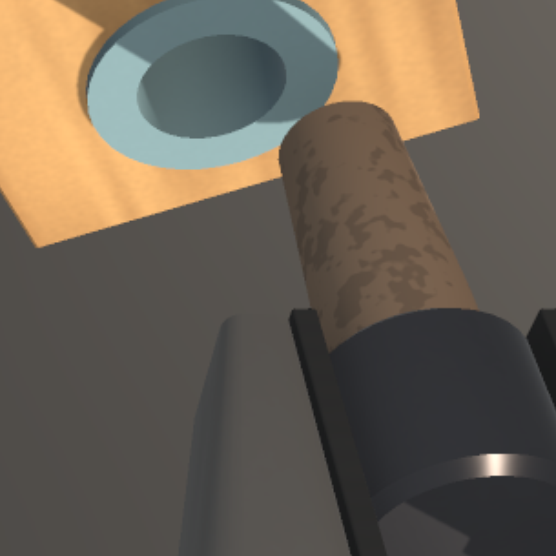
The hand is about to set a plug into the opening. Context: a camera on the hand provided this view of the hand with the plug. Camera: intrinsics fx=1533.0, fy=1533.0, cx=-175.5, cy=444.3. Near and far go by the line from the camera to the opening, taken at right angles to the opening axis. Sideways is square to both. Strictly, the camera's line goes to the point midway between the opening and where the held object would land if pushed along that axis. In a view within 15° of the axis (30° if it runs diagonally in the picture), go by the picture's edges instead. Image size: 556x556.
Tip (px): [337, 147]
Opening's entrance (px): [211, 88]
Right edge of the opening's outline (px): [286, 70]
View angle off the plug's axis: 43°
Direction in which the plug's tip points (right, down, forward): [0.00, -0.77, 0.64]
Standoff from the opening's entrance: 4.7 mm
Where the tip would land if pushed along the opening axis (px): [328, 105]
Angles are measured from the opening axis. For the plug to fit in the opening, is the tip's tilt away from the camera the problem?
Yes
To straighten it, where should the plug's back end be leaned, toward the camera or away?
It should be leaned away from the camera.
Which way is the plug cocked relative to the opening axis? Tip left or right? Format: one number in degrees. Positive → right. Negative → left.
-4
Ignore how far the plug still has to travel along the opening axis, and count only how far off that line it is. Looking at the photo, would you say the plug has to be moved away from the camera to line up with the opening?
No
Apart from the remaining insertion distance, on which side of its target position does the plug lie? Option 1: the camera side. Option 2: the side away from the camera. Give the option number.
2
